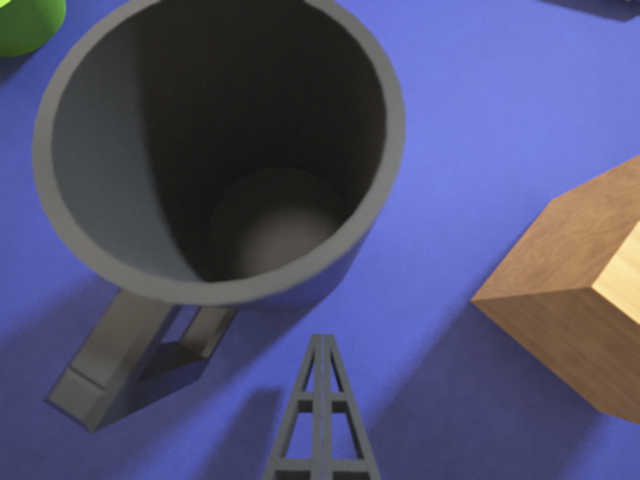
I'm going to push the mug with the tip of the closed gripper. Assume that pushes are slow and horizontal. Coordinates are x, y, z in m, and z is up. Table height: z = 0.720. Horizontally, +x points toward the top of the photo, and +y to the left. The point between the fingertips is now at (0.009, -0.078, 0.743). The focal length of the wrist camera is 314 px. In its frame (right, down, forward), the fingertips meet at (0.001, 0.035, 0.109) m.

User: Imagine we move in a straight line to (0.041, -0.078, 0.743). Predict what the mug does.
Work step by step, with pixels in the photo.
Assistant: The push goes from (322, 340) to (322, 248).
In the photo, it goes mostly up.
The center of mass is at (256, 221). Projected to the push's height, it's at (263, 232).
The push's line passes right of the center of mass.
Pushing up, right of the center of mass, turns it counterclockwise.
Answer: It slides, and turns counterclockwise by about 20° (seen from above).
